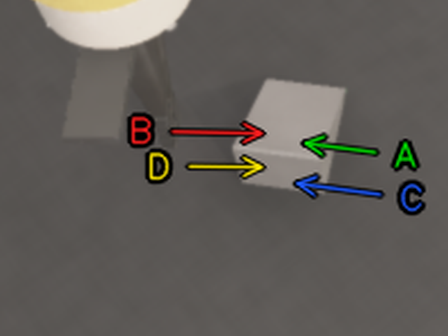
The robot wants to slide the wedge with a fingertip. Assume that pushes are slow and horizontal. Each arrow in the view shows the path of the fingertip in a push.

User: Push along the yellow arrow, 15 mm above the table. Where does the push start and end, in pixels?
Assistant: From (189, 166) to (261, 167)

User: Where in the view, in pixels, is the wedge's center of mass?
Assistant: (289, 138)

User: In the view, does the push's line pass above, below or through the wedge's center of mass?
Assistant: Below it

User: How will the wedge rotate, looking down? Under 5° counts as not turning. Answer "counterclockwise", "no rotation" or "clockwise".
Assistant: counterclockwise
